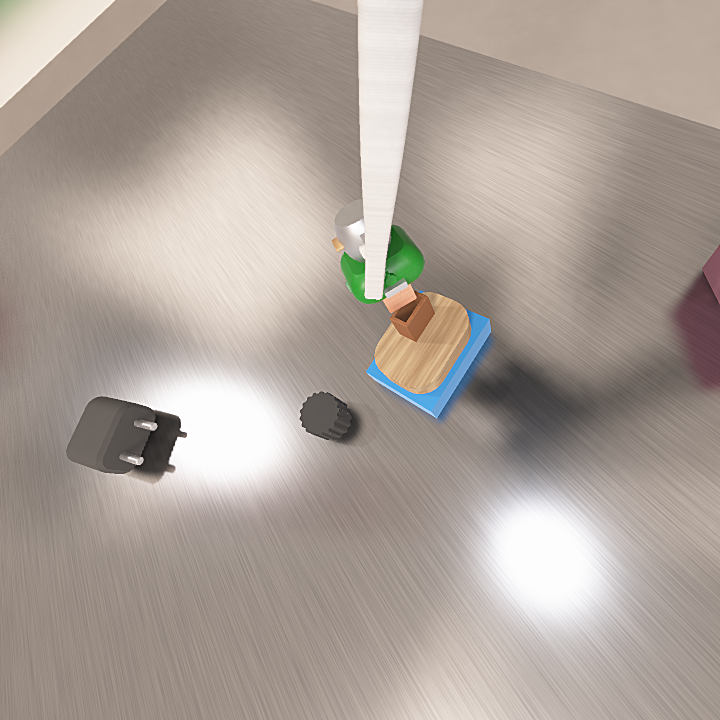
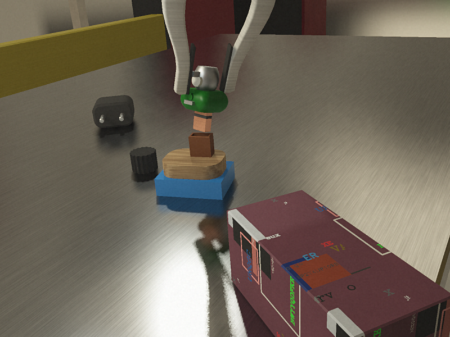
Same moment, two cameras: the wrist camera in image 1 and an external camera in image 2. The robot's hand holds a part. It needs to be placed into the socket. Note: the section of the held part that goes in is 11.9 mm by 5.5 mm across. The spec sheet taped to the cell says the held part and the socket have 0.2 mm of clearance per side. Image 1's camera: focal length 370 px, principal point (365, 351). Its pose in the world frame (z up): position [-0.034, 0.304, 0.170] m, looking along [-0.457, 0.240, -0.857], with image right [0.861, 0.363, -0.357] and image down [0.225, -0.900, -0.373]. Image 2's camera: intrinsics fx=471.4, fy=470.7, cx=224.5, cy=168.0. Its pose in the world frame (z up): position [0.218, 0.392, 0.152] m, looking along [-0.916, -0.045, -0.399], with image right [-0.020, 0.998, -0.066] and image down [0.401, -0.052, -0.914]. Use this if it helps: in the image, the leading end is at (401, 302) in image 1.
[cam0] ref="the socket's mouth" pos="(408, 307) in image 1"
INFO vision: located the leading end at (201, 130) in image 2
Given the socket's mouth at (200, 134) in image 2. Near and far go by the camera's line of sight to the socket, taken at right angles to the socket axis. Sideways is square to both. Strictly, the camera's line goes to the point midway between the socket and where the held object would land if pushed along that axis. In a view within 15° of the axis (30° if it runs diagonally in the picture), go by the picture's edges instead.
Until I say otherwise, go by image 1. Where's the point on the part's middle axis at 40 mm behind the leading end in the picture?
(357, 221)

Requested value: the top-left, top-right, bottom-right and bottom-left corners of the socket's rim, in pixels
(410, 292), (422, 297), (405, 322), (394, 316)

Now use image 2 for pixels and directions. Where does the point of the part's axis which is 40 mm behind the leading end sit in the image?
(207, 72)

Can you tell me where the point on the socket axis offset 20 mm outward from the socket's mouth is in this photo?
(198, 106)

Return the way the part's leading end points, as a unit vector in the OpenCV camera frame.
[-0.10, 0.96, 0.26]

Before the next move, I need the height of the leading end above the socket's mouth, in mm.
2.2 mm

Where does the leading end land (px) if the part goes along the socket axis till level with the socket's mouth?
(201, 133)

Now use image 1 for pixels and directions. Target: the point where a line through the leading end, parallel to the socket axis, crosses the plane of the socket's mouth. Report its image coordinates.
(402, 304)

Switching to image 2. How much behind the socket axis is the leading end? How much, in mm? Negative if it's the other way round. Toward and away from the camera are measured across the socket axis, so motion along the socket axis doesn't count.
+2.5

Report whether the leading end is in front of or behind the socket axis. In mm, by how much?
Behind, 2.5 mm

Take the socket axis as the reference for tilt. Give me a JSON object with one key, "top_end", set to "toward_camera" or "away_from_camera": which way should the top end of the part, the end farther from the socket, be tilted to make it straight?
{"top_end": "toward_camera"}

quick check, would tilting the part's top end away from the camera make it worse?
yes

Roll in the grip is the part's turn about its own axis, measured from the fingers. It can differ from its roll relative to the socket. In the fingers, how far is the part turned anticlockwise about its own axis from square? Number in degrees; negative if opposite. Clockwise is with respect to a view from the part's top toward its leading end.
+25

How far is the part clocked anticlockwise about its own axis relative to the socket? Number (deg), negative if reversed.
-30

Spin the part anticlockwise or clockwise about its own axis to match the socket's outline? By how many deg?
Anticlockwise, 30°

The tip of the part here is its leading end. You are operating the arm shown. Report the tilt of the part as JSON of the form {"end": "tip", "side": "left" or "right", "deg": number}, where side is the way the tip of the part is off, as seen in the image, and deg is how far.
{"end": "tip", "side": "left", "deg": 10}

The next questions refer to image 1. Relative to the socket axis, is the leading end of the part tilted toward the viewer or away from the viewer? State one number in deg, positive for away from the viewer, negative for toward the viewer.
-13
